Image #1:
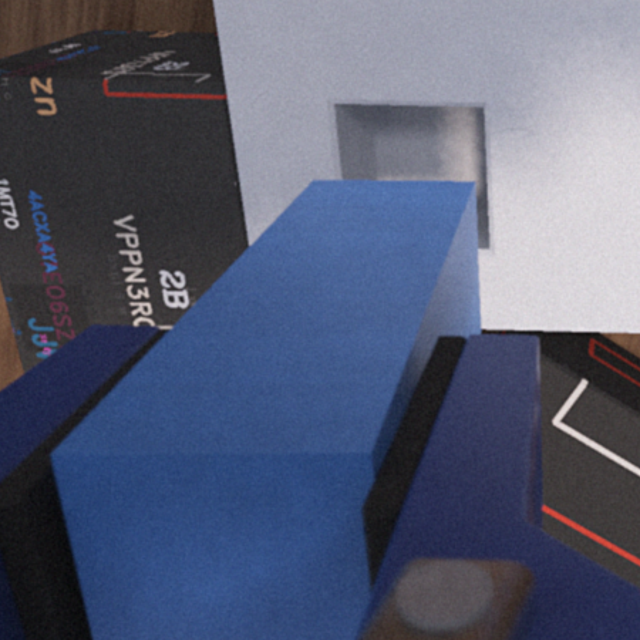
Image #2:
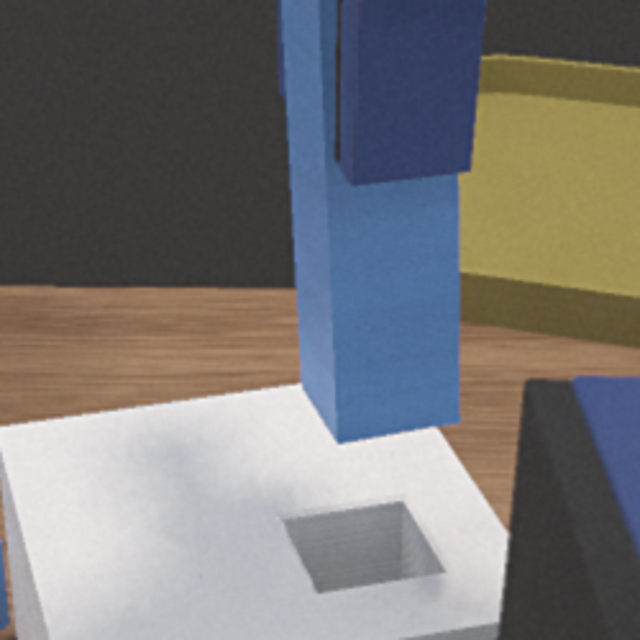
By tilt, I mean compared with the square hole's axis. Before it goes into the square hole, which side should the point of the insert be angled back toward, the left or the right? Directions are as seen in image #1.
It should be angled back toward the right.
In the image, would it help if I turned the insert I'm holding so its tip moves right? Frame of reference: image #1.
Yes
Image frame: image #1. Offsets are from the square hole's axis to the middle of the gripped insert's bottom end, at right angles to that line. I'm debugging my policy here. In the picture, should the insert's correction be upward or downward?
Upward
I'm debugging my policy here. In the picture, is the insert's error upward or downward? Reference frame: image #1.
Downward
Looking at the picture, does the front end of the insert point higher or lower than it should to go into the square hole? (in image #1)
lower
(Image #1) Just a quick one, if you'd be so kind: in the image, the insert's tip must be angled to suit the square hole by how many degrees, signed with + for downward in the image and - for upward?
-2°
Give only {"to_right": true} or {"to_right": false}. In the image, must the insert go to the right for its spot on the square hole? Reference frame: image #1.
{"to_right": false}
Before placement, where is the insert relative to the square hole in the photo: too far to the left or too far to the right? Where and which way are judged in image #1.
It's too far to the right.
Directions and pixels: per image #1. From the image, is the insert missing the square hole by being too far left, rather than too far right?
No
